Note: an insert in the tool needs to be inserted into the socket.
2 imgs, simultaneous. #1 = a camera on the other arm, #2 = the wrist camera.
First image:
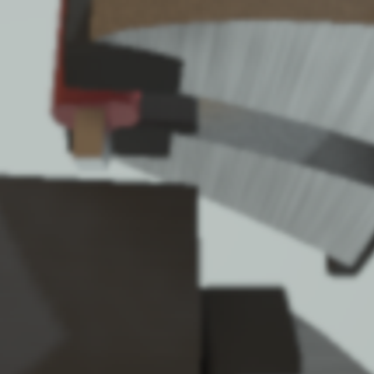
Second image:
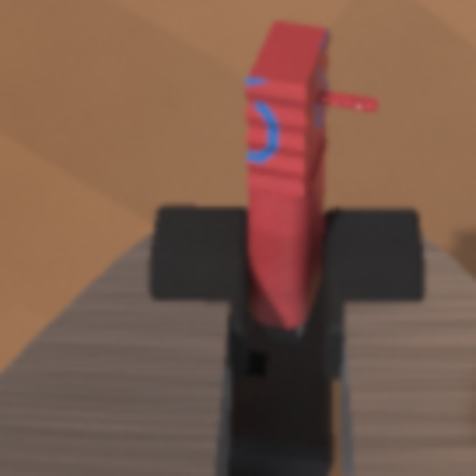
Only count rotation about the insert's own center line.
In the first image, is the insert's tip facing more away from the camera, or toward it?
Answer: toward
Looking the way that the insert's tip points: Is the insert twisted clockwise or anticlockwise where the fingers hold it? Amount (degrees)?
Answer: 13 degrees clockwise
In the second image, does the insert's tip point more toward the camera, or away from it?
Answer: away
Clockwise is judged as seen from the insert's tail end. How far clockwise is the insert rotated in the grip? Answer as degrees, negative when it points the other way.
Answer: 13
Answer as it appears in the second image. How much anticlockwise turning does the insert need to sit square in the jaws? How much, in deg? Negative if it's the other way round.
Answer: 13
